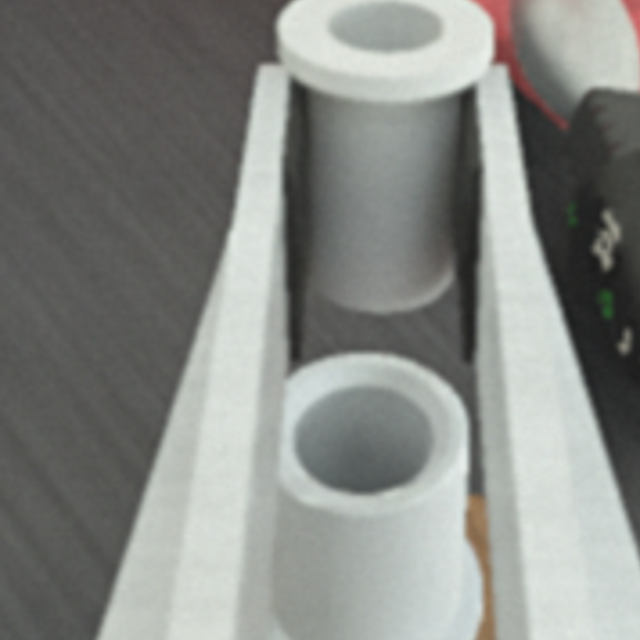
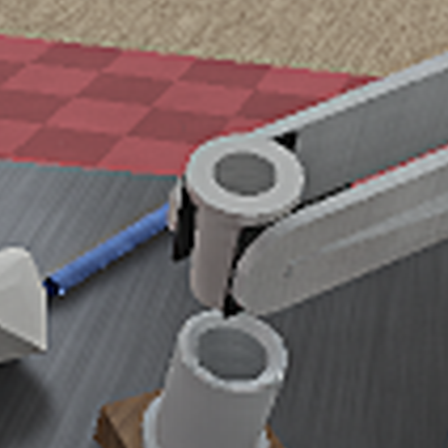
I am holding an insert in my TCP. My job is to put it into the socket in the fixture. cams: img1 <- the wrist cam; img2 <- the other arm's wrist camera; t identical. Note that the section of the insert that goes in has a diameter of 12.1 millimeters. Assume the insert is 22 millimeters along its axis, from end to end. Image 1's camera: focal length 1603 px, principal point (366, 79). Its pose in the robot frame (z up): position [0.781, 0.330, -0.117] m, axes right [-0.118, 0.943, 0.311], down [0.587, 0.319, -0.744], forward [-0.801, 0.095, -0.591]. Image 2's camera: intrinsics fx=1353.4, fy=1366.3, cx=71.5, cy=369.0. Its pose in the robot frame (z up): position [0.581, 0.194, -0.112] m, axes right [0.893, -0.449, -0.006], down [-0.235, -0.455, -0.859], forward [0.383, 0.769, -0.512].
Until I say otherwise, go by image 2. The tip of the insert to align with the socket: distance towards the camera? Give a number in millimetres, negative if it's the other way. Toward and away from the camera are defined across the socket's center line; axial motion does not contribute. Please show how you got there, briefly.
Image 2: tip at (229, 283), socket at (233, 348)
Image 1: tip at (379, 268), socket at (363, 427)
Let g be the gap along the axis, d the offset away from image 2's camera, and s the offset to the right in image 2
s ≈ -3.7 mm
In image 2 it looks 9.2 mm out along the axis: 0.72 g + 0.7 d + 0.01 s = 9.2
In image 1 it looks 12.8 mm out along the axis: 0.66 g - 0.57 d - 0.48 s = 12.8
Solving: g = 14.9 mm, d = -2.1 mm
Answer: -2.1
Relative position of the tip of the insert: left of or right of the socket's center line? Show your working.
Tip at (229, 283), socket at (233, 348)
Gap along the axis ≈ 14.8 mm
Pushed straight in, it lands at (208, 349)
Its miss has a component of 22.8 px left
Scale that way ≈ 6.25 px/mm
Offset = 22.8 / 6.25 = 3.6 mm
Answer: left
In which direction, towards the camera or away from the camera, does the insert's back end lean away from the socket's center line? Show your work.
Tip at (229, 283)
20 mm back along its center line: (243, 185)
If it were straight, that would be at (260, 181)
The difference has a component of 7.9 px towards the camera
At about 4.4 px/mm, that's 7.9 / 4.4 = 1.8 mm
Its back end leans asin(1.8 / 20) = 5° that way, so its tip points away from the camera
Answer: towards
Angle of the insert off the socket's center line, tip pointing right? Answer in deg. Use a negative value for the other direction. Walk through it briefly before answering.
Tip at (229, 283)
20 mm back along its center line: (243, 185)
If it were straight, that would be at (260, 181)
The difference has a component of 14.9 px left
At about 7.09 px/mm, that's 14.9 / 7.09 = 2.1 mm
Its back end leans asin(2.1 / 20) = 6° that way, so its tip points right
Answer: 6
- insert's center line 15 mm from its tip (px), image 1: (383, 108)
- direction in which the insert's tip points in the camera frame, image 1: [-0.02, 0.88, 0.48]
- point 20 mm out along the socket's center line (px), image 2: (263, 256)
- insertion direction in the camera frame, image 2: [-0.14, 0.67, 0.73]
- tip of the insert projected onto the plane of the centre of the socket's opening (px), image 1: (379, 392)
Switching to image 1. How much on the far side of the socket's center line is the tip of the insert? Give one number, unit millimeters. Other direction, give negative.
3.9
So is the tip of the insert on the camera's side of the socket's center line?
no
